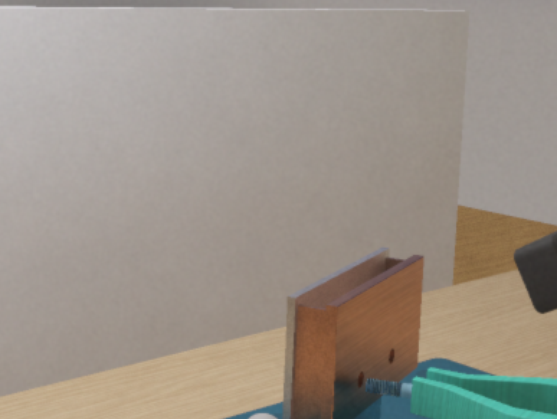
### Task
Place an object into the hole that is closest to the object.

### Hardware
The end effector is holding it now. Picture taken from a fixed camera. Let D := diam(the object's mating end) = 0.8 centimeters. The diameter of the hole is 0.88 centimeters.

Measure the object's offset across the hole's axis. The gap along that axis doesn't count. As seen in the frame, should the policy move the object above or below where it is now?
Above
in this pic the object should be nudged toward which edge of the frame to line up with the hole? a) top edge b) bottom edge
a
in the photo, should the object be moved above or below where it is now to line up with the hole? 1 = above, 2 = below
1
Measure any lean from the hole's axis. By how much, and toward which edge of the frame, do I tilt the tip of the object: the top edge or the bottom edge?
3° toward the top edge
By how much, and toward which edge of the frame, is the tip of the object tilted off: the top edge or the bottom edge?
3° toward the bottom edge
